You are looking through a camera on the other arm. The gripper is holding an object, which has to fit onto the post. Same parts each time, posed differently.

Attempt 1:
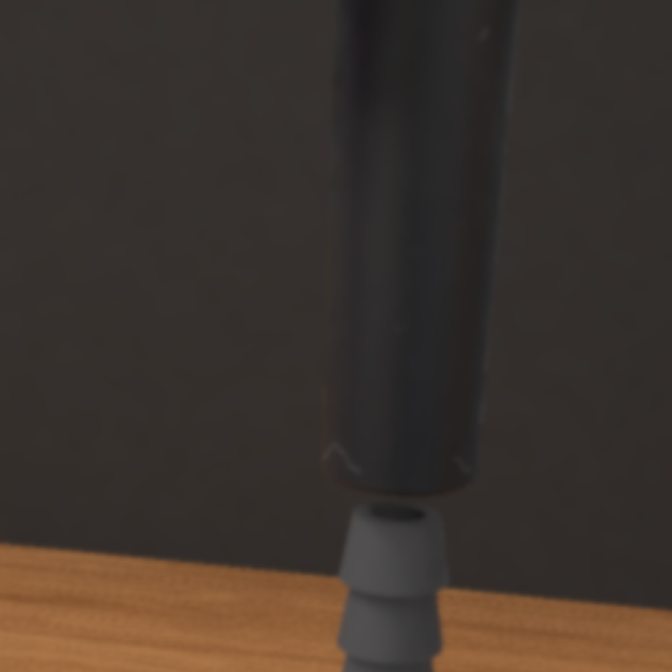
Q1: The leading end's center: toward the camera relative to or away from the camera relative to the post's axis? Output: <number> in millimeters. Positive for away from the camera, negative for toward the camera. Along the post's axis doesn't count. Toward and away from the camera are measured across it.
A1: 0.0
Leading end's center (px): (399, 476)

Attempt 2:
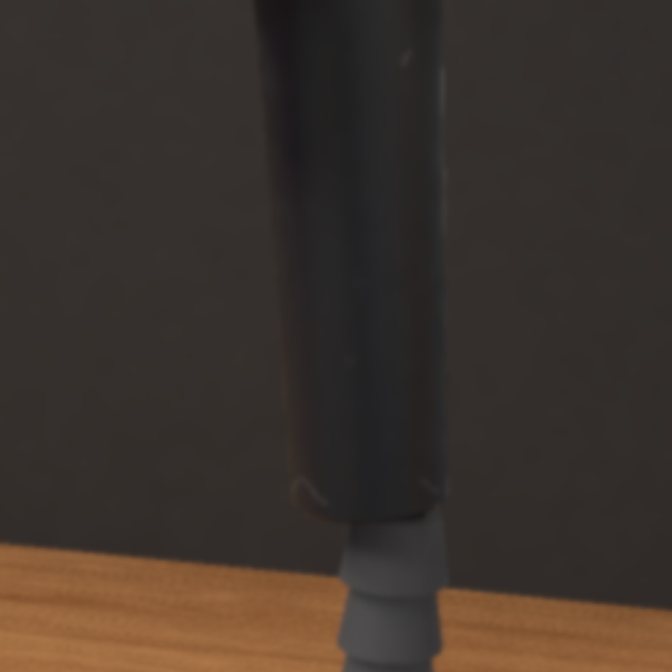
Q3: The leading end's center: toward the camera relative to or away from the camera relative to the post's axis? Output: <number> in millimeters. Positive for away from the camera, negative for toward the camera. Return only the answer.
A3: -1.3
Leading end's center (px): (370, 500)

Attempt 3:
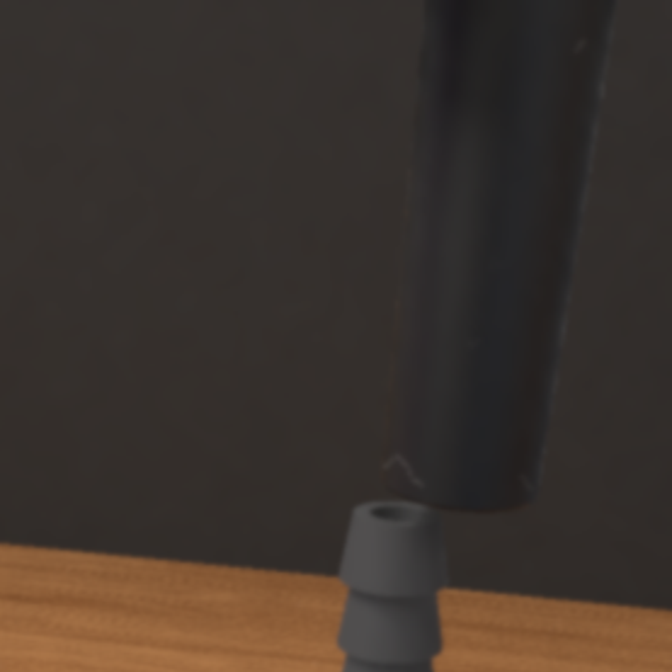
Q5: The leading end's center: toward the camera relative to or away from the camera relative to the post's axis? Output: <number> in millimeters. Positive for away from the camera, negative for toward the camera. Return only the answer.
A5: -2.1
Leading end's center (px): (459, 489)

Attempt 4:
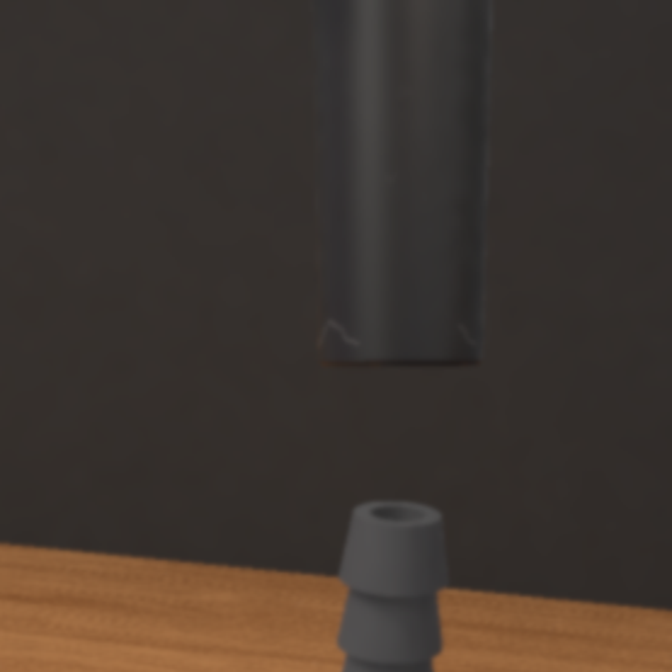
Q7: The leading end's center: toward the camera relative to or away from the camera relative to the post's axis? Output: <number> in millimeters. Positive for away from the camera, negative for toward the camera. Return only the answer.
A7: -1.2
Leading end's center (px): (400, 365)

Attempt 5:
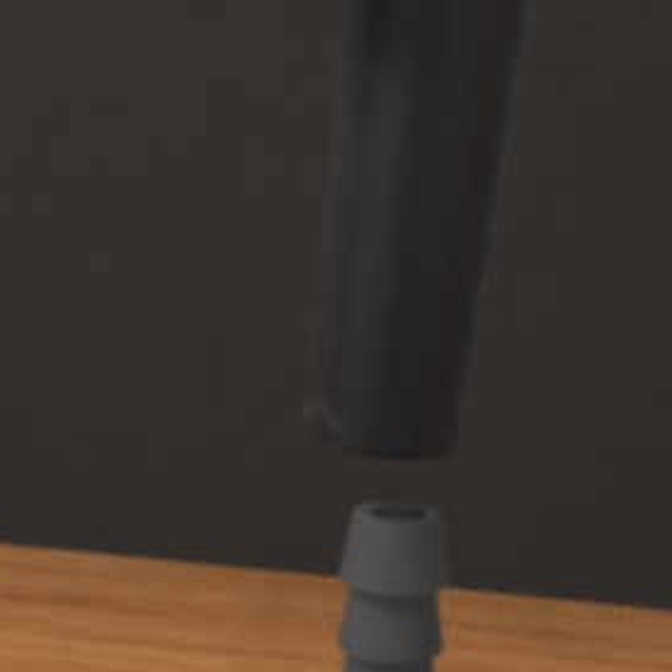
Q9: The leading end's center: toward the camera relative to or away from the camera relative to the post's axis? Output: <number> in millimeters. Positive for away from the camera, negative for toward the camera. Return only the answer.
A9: 1.0
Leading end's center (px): (379, 438)

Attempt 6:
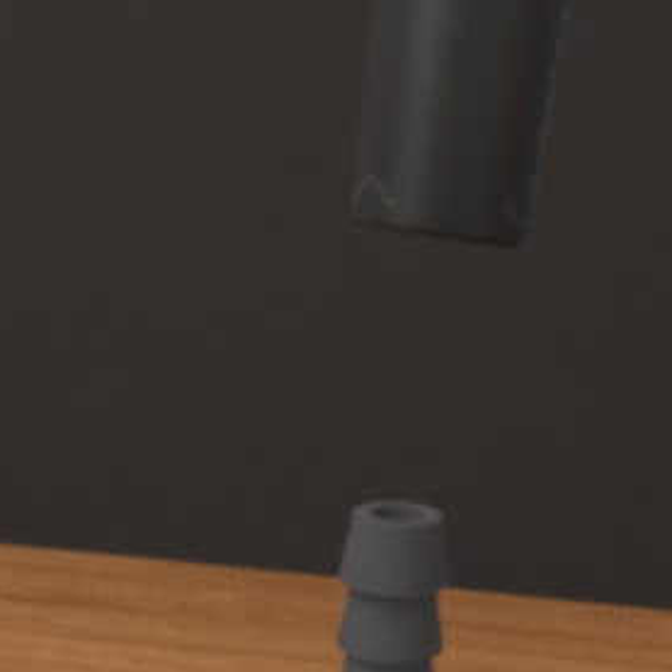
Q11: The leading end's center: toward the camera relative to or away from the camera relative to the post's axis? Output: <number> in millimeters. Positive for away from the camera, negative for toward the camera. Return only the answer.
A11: -4.0
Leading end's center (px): (437, 237)
